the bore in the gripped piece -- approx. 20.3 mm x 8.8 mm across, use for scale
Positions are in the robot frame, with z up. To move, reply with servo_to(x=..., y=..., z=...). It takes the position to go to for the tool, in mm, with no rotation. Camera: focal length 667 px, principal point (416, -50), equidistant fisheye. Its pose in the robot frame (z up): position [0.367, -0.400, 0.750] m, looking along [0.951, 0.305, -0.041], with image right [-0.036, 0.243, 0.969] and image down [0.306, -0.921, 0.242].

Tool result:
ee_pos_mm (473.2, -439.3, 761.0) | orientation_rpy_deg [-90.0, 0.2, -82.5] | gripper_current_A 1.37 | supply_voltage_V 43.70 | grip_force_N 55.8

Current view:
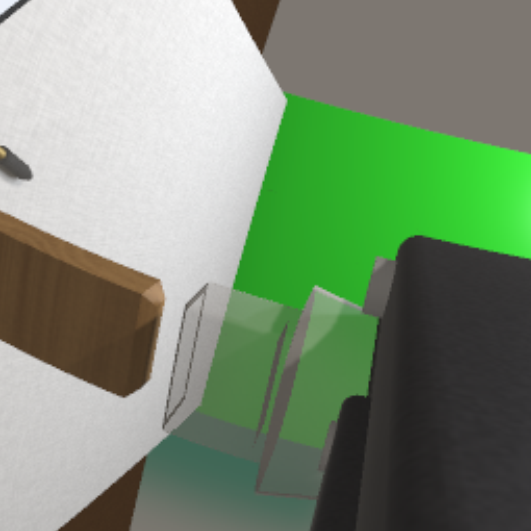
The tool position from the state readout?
(473.2, -439.3, 761.0)
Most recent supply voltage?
43.70 V
